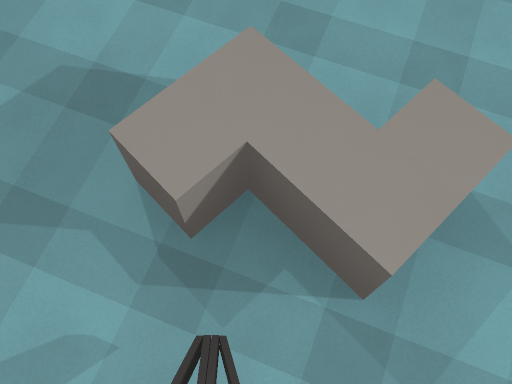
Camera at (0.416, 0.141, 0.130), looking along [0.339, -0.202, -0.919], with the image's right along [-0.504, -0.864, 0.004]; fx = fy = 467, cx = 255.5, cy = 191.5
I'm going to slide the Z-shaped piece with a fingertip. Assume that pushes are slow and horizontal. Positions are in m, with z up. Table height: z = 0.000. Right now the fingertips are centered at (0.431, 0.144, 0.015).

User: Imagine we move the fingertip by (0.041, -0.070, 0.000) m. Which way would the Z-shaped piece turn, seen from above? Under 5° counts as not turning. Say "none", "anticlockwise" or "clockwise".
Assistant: anticlockwise
